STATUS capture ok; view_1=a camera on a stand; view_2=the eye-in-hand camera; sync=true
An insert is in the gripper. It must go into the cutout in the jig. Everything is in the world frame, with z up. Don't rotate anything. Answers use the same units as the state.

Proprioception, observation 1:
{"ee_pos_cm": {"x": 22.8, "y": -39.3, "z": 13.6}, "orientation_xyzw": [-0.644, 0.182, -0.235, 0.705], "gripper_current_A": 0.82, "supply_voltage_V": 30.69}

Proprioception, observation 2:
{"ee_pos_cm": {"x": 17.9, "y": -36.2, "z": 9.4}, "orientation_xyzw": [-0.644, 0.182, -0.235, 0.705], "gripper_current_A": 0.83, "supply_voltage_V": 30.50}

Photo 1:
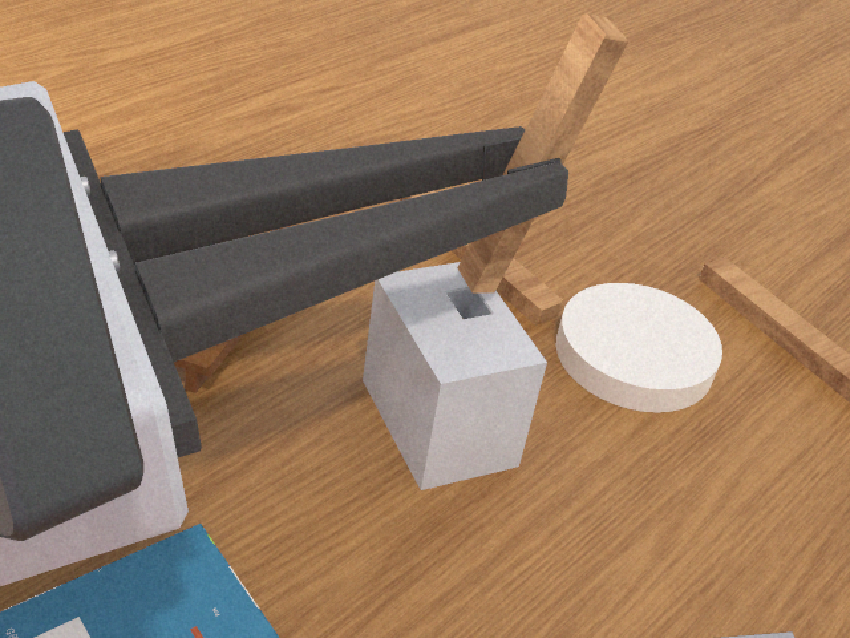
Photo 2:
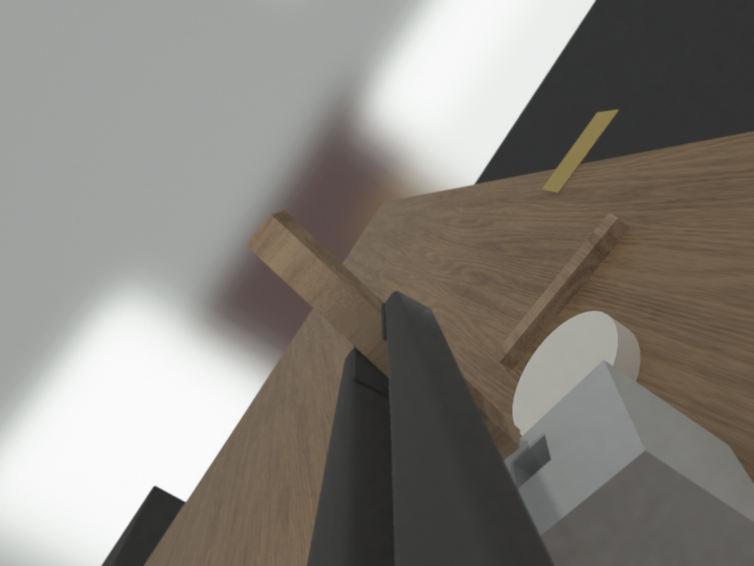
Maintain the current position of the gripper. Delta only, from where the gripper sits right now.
{"x": 0.0, "y": 0.0, "z": 0.0}
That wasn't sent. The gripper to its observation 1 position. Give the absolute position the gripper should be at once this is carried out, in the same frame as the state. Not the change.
{"x": 22.8, "y": -39.3, "z": 13.6}
